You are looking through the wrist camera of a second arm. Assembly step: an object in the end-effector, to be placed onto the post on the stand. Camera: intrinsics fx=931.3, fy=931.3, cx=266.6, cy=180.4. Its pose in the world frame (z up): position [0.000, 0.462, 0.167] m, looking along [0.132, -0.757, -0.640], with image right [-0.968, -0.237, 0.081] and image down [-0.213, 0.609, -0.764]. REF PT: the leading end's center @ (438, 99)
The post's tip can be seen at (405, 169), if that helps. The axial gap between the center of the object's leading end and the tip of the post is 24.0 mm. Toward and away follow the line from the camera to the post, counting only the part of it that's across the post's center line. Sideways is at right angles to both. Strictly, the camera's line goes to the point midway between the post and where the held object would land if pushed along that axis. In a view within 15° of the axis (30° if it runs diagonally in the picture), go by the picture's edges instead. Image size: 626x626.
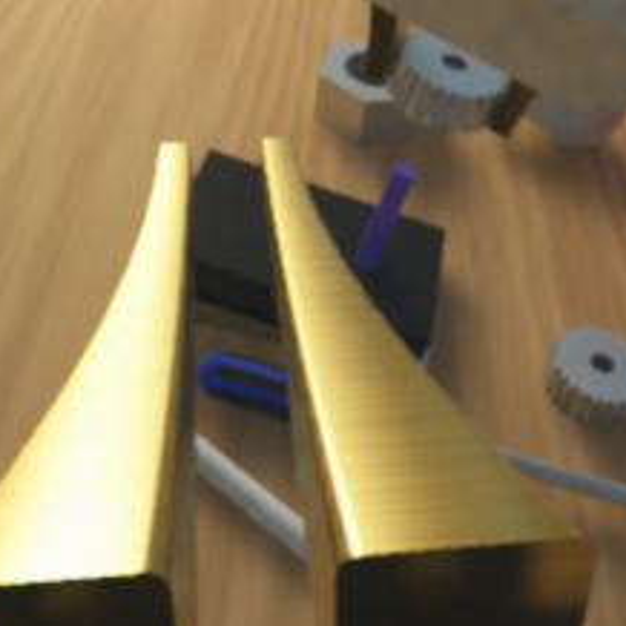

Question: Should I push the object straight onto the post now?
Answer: Yes. It's lined up and straight, so guide it straight on.
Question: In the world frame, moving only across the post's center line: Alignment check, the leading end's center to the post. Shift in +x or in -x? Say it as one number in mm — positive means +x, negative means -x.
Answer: 0.4
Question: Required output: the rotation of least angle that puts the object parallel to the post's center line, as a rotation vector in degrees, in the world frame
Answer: [1, -1, 0]
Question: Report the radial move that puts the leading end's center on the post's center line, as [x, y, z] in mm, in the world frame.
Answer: [0.4, -0.4, 0.1]
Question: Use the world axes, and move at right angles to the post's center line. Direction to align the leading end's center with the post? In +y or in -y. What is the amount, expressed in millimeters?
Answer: -y, 0.4 mm
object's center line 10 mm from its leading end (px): (452, 66)
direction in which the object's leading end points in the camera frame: [-0.21, 0.72, 0.66]
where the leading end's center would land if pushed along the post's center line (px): (407, 171)
